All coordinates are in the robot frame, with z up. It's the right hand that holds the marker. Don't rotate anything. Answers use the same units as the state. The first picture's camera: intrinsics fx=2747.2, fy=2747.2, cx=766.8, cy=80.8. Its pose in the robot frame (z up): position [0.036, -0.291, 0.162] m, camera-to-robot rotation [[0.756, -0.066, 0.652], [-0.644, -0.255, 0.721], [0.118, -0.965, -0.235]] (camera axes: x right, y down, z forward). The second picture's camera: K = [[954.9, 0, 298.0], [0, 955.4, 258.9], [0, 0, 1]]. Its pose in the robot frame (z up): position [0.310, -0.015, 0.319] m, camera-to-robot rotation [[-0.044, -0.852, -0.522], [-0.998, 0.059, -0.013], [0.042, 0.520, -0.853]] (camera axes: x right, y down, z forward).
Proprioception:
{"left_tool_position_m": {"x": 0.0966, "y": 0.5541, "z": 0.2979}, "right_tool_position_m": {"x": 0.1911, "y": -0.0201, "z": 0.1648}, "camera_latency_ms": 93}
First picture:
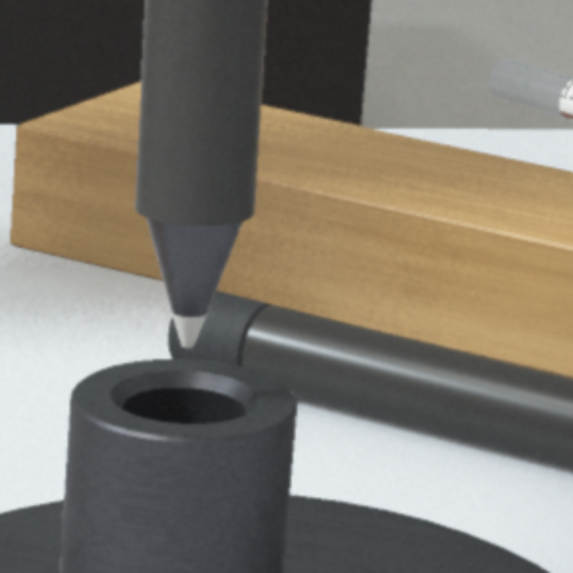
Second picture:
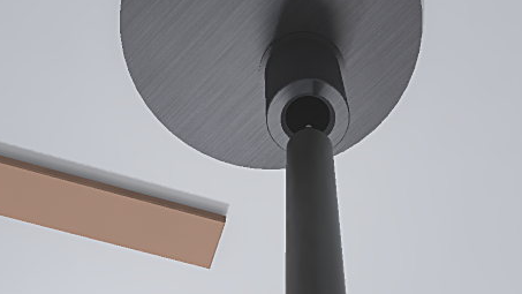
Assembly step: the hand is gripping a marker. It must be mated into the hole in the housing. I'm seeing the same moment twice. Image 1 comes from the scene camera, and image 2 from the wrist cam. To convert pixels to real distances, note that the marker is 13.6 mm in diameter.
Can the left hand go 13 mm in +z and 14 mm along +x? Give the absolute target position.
{"x": 0.1106, "y": 0.5541, "z": 0.3109}
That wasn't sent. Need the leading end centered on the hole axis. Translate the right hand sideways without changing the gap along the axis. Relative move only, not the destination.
{"x": 0.0001, "y": -0.0002, "z": 0.0000}
